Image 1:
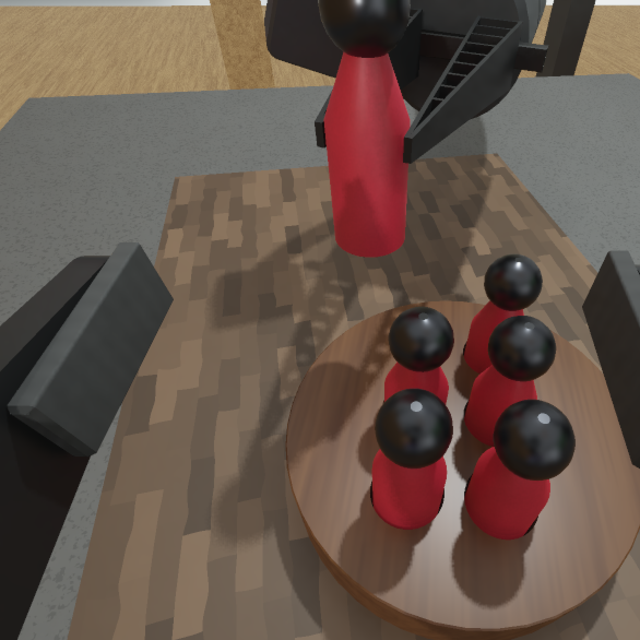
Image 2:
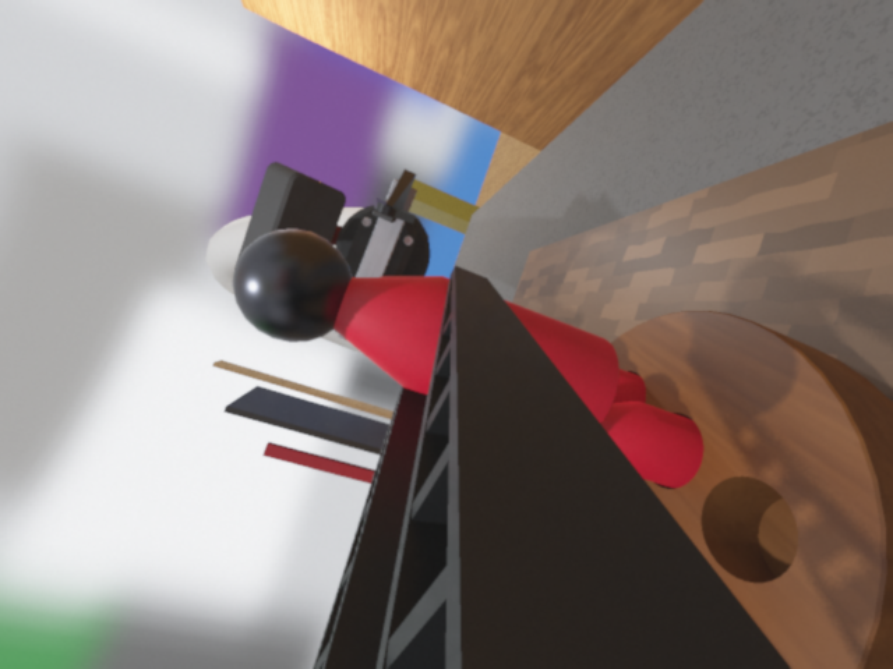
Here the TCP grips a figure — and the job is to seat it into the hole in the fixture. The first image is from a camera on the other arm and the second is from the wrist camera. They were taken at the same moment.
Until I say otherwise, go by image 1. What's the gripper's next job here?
Shift the figure 22 mm right and 2 mm farther from the camera. Then push it straight in.
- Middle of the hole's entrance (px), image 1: (419, 347)
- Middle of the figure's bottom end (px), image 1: (370, 236)
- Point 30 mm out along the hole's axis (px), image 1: (423, 303)
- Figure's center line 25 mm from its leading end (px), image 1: (368, 173)
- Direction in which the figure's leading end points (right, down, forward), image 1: [-0.04, 0.68, 0.73]
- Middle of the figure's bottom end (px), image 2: (583, 387)
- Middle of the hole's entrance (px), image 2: (744, 526)
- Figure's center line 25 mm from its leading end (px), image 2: (490, 355)
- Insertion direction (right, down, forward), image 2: [0.92, 0.33, 0.21]
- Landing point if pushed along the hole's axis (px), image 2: (782, 457)
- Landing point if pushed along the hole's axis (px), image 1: (373, 349)
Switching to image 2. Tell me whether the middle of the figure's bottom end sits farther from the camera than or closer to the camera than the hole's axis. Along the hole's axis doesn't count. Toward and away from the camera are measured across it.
Closer
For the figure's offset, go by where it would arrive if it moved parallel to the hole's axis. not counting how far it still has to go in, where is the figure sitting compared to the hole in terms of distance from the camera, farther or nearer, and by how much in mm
nearer, 6 mm
